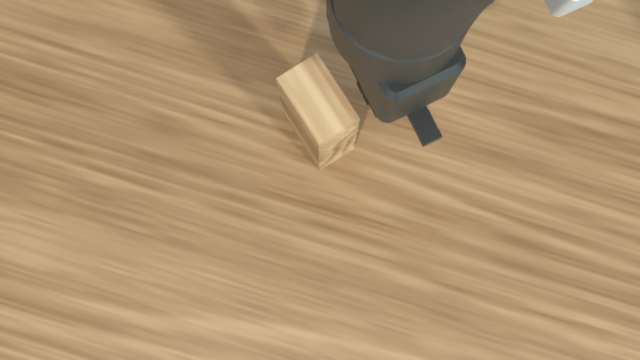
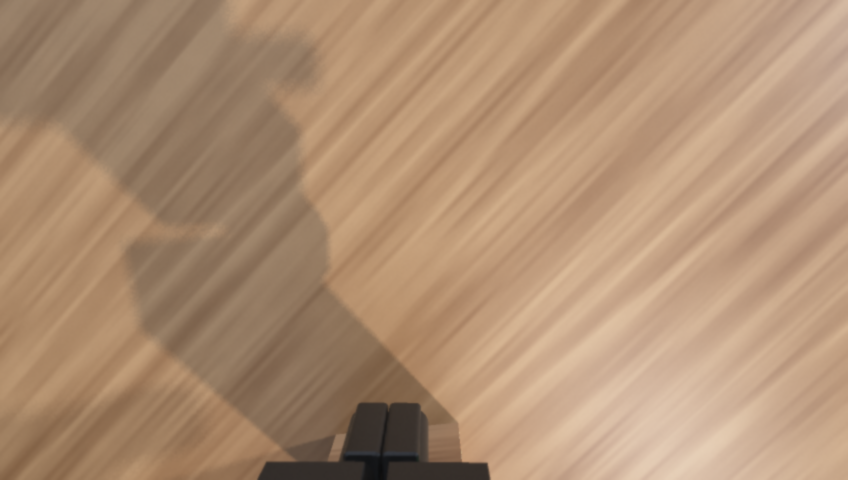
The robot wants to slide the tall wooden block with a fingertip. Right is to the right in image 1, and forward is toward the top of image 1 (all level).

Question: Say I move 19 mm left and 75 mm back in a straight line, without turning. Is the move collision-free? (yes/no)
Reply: no
